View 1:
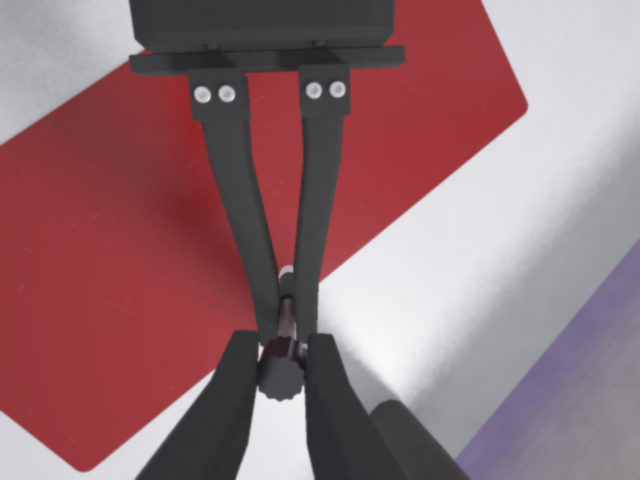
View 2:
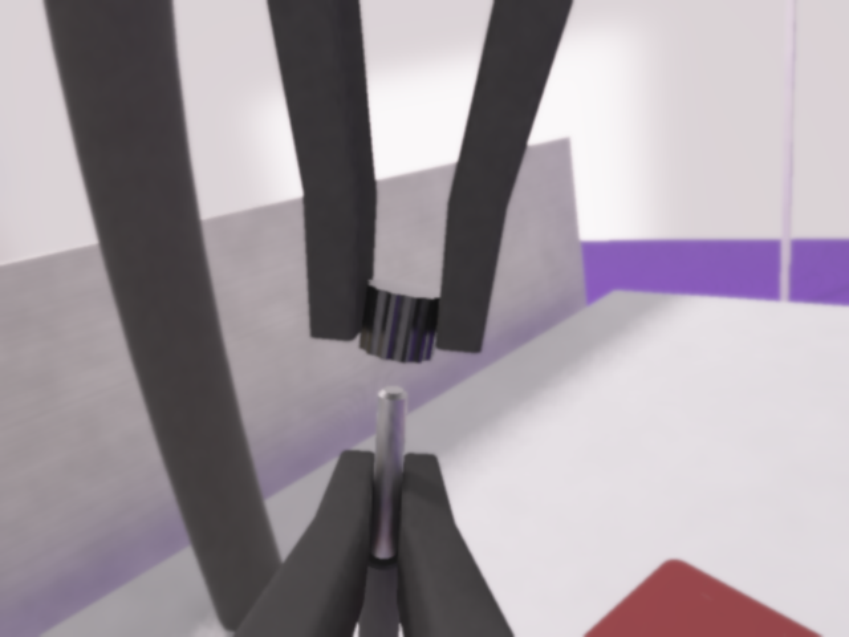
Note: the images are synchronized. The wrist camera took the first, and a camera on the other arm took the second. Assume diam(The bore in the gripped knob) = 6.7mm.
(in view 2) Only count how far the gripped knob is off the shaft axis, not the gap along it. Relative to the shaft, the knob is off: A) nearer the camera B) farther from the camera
A
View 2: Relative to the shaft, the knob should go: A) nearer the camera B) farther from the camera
B
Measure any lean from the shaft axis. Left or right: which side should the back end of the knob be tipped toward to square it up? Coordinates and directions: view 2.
Left
